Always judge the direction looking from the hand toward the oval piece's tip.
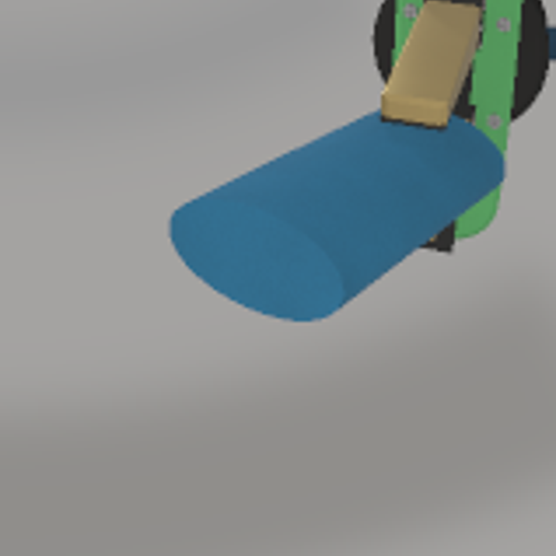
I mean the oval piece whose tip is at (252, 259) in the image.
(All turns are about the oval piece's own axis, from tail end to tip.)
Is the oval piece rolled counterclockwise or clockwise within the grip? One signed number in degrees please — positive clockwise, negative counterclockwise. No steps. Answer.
-4
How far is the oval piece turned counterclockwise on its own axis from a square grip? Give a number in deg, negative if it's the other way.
4
